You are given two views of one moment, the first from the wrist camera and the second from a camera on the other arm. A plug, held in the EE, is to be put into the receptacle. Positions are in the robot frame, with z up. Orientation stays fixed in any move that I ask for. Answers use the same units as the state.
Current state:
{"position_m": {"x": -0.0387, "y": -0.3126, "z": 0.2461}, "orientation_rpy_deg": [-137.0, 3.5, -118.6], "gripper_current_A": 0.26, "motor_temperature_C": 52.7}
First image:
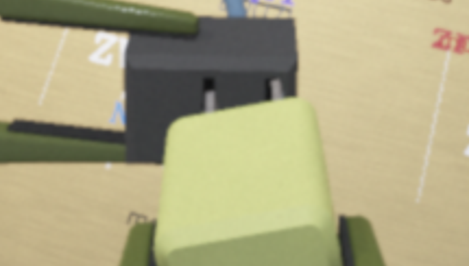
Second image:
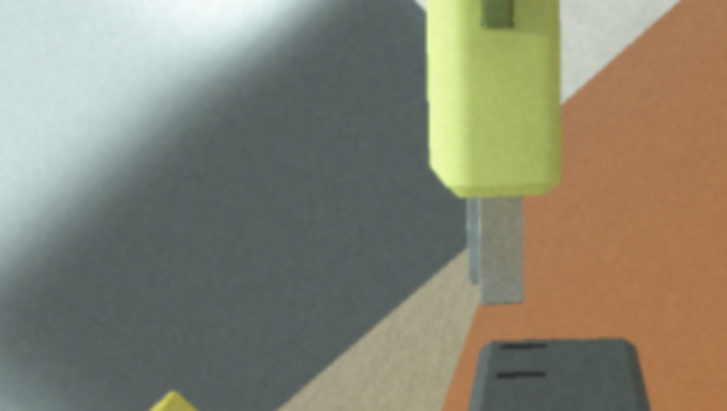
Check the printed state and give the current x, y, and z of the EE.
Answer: {"x": -0.0387, "y": -0.3126, "z": 0.2461}
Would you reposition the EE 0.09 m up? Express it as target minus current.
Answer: {"x": 0.0000, "y": 0.0000, "z": 0.0900}
